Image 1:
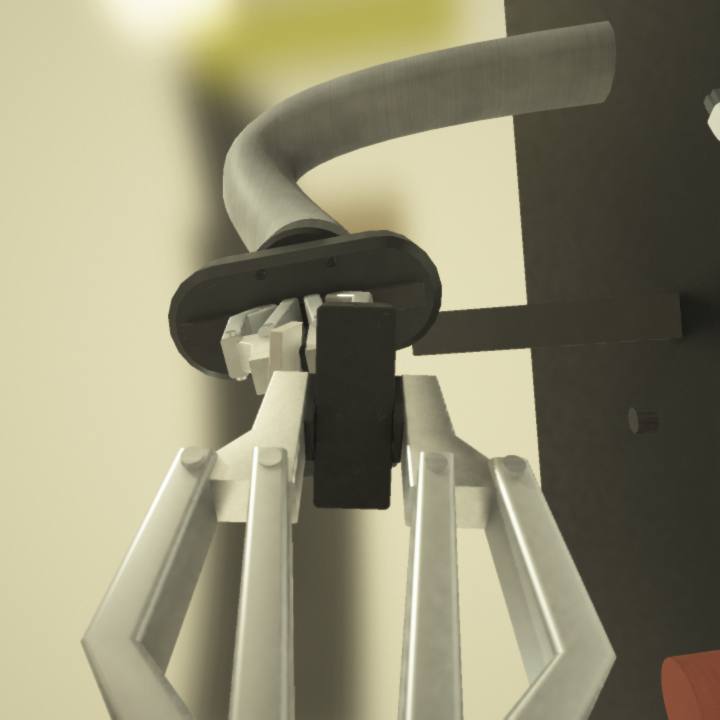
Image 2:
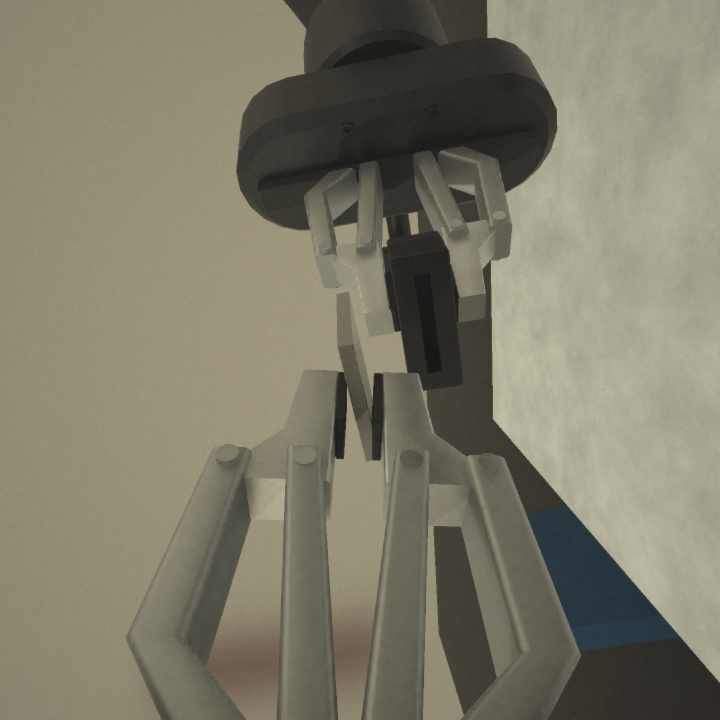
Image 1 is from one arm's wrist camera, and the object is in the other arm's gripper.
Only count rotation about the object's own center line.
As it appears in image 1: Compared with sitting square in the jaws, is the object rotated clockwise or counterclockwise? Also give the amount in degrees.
clockwise, 13.3 degrees
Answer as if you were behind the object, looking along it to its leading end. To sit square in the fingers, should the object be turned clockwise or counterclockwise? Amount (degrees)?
clockwise, 13.3 degrees
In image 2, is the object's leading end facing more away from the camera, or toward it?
away
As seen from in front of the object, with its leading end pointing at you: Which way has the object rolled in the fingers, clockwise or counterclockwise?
clockwise
